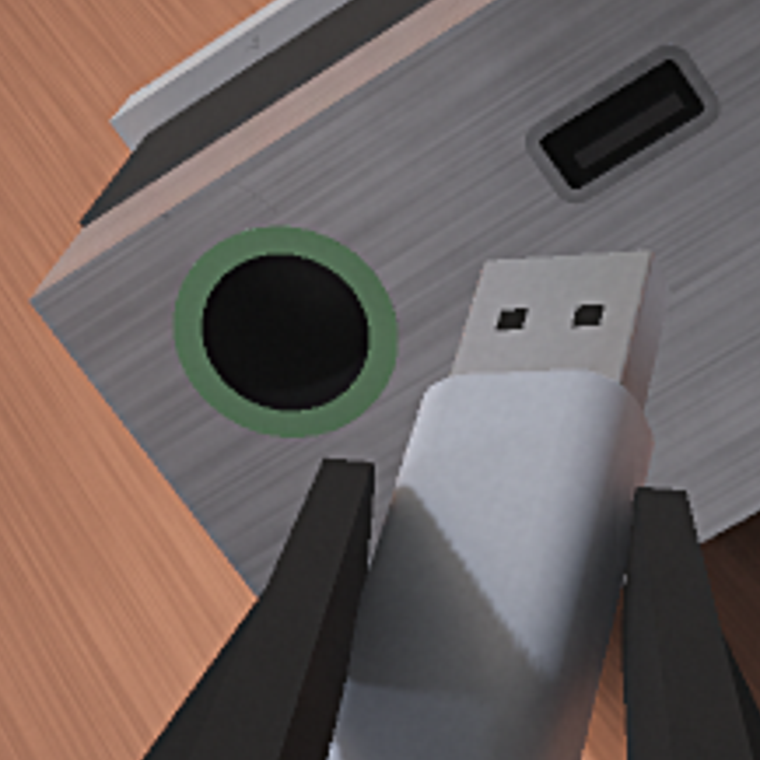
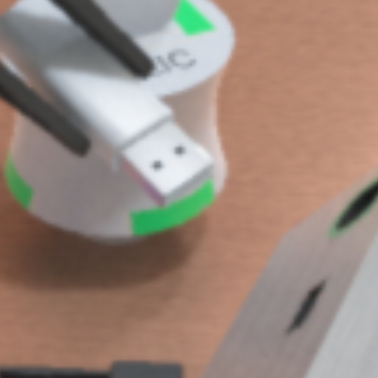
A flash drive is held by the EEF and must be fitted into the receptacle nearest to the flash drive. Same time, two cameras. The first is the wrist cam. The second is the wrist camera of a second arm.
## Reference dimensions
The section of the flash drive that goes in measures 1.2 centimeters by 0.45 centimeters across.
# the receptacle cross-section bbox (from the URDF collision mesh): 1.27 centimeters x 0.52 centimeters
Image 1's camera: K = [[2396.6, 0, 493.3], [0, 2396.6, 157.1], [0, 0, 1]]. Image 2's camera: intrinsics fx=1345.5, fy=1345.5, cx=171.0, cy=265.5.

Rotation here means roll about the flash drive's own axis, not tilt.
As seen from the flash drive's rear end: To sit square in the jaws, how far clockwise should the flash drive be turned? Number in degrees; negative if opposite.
22.1

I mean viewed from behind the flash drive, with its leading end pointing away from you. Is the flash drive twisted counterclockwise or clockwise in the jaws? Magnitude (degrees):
22.1 deg counterclockwise

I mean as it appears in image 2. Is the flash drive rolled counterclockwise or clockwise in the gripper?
clockwise
